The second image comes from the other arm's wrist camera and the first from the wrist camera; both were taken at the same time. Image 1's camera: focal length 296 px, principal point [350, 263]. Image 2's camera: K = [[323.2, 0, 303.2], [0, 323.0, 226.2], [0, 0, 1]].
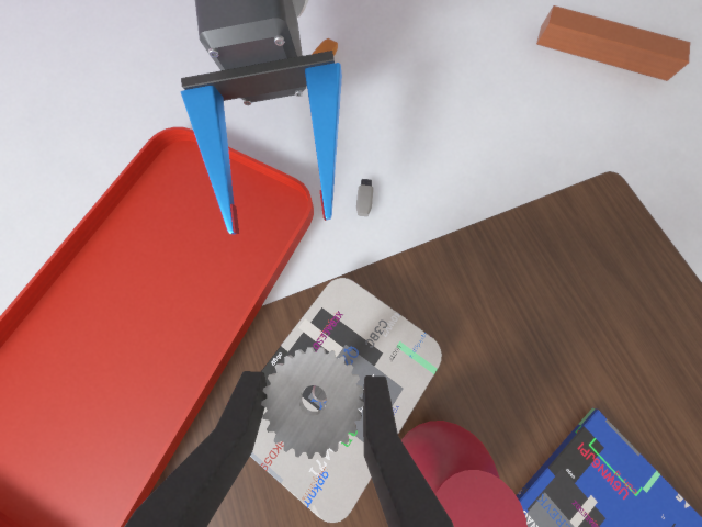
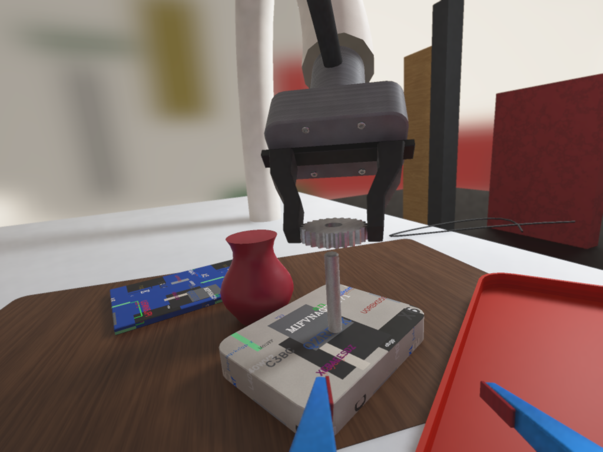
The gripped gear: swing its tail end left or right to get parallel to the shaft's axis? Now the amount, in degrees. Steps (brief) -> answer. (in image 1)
Leading end at [315, 397]
10 mm back along its center line: [312, 401]
If it were straight, that would be at [312, 401]
The difference has a component of 0.0 px left
At about 2.79 px/mm, that's 0.0 / 2.79 = 0.0 mm
Its tail end leans asin(0.0 / 10) = 0° that way
So: 0°
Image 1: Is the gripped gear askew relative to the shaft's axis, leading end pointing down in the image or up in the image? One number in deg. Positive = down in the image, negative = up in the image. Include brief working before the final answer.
Leading end at [315, 397]
10 mm back along its center line: [312, 401]
If it were straight, that would be at [312, 401]
The difference has a component of 0.0 px down in the image
At about 3.04 px/mm, that's 0.0 / 3.04 = 0.0 mm
Its tail end leans asin(0.0 / 10) = 0° that way
So: 0
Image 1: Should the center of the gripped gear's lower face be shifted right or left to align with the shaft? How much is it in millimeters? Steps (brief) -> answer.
Leading end at [315, 397], shaft at [321, 391]
Gap along the axis ≈ 8.4 mm
Pushed straight on, it lands at [317, 394]
Its miss has a component of 4.6 px left
Scale that way ≈ 2.39 px/mm
Offset = 4.6 / 2.39 = 1.9 mm
So: 1.9 mm right
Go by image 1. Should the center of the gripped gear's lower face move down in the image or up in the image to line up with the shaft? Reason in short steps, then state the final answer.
Leading end at [315, 397], shaft at [321, 391]
Gap along the axis ≈ 8.4 mm
Pushed straight on, it lands at [317, 394]
Its miss has a component of 2.3 px down in the image
Scale that way ≈ 2.58 px/mm
Offset = 2.3 / 2.58 = 0.9 mm
So: Up
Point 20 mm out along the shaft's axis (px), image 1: [317, 399]
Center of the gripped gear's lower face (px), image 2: [334, 238]
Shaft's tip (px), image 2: [331, 253]
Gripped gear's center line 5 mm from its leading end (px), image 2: [333, 230]
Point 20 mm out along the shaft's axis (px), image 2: [329, 219]
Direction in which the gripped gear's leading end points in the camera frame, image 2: [0.07, 0.97, 0.24]
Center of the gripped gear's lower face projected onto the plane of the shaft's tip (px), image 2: [334, 252]
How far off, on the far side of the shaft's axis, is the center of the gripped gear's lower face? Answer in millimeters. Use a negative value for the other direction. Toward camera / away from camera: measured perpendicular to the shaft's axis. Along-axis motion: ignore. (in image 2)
0.8
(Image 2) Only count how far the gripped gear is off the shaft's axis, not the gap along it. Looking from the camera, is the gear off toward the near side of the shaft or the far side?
Far side
